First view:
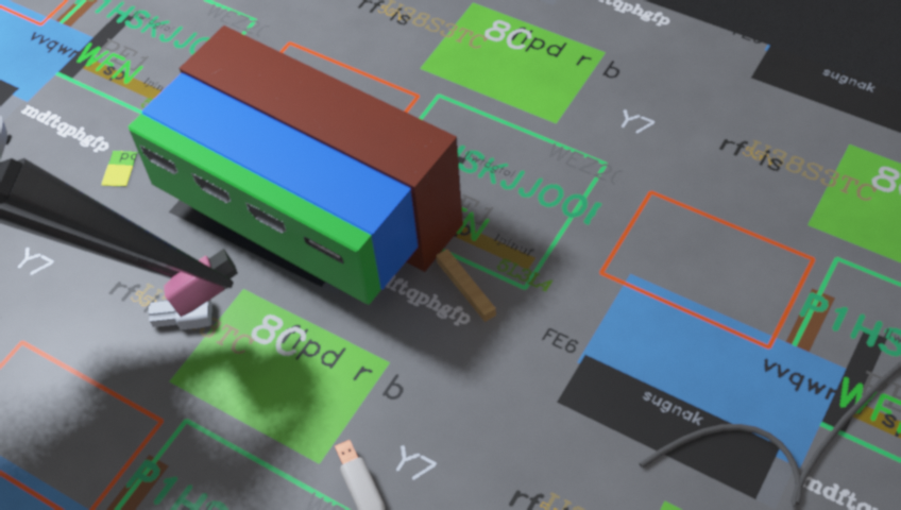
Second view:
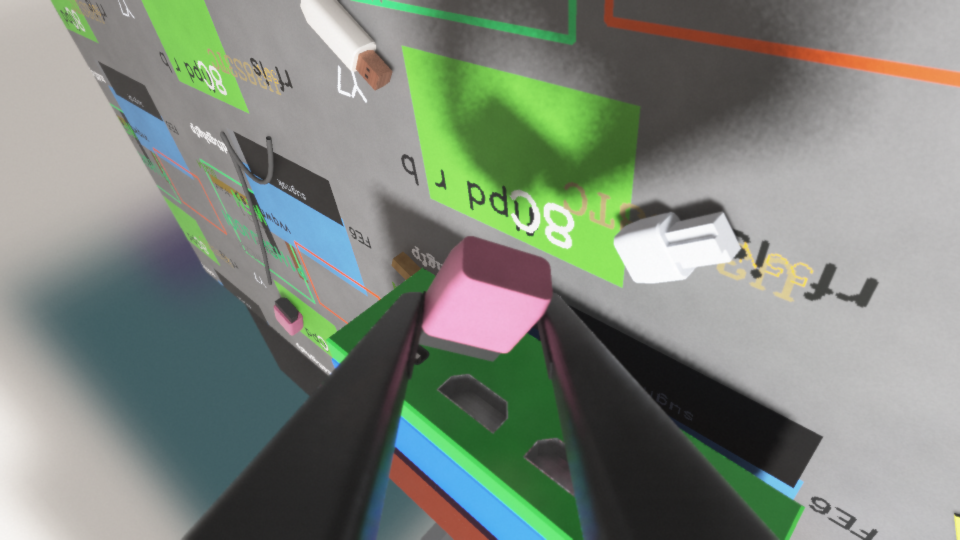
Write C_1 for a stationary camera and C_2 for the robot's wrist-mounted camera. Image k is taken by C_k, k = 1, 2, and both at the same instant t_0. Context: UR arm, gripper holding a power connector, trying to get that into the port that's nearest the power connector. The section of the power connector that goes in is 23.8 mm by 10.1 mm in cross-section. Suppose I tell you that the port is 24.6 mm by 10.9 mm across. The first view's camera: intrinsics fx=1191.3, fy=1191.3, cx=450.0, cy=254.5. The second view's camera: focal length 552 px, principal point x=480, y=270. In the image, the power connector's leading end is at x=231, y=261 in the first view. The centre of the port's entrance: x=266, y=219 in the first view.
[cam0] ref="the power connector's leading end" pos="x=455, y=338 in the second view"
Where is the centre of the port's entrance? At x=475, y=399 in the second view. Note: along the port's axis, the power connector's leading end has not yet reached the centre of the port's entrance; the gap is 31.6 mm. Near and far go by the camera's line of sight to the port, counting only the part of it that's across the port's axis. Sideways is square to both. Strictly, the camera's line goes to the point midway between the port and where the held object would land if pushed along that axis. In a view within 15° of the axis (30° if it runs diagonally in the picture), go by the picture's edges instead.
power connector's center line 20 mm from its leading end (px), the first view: x=198, y=283
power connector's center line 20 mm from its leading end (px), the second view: x=483, y=301
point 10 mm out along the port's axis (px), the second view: x=473, y=381
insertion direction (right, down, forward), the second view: [0.06, 0.72, 0.69]
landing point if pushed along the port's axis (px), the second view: x=464, y=398
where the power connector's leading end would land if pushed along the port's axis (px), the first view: x=270, y=218
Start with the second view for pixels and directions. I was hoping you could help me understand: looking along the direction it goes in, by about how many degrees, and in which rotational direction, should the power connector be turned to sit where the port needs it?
42° clockwise
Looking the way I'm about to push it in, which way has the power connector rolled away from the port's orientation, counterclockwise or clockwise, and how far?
Counterclockwise, 42°.
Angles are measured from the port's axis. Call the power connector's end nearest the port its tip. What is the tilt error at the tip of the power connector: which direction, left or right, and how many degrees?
Left, 25°
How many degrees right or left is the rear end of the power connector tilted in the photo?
25° right.
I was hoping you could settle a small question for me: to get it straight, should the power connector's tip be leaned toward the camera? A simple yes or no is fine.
Yes
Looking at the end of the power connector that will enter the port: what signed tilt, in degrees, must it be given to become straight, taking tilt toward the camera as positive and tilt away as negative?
11°
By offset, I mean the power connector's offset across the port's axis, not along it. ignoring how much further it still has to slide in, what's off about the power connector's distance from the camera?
it's too far
